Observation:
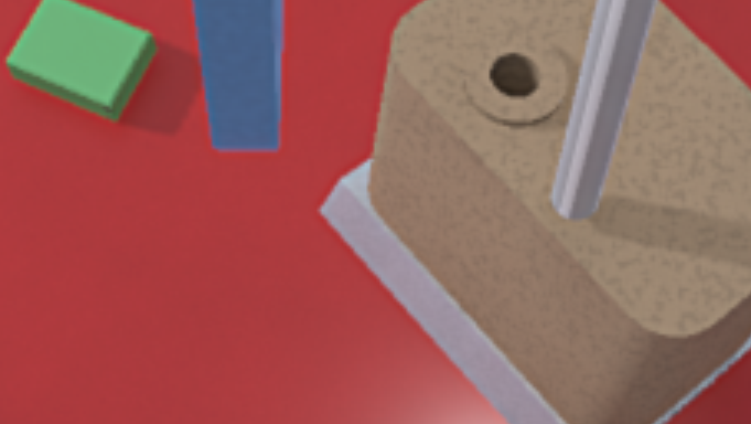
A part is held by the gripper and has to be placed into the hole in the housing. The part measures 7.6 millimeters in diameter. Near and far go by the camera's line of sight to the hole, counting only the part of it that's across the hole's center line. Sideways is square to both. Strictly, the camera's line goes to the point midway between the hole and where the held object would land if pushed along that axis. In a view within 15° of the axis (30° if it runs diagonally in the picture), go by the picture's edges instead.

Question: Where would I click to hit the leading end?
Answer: (575, 198)

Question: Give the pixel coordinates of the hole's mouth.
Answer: (515, 75)

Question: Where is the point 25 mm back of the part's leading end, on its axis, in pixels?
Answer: (596, 119)

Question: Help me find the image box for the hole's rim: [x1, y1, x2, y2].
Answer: [489, 53, 540, 97]

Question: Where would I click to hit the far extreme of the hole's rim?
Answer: (522, 55)

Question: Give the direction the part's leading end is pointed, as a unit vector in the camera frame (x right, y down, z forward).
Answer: [0.01, 0.55, 0.84]

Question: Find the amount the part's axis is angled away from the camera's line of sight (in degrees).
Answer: 28.2 deg

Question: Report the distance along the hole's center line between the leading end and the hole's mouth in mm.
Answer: 1 mm

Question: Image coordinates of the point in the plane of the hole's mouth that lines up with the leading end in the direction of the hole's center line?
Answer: (573, 202)

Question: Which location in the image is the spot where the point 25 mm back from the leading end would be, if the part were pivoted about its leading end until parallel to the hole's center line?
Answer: (606, 119)

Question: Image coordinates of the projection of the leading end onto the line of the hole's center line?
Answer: (516, 71)

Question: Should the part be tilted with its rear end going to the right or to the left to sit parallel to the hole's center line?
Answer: right

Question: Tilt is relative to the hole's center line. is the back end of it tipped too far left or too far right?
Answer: left

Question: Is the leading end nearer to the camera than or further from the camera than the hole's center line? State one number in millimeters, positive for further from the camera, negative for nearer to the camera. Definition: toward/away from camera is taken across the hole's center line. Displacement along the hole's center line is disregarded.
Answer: -19

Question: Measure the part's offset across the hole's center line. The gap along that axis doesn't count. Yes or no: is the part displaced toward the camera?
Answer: Yes

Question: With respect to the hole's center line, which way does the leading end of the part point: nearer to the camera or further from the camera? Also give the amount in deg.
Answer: further, 1.4 deg
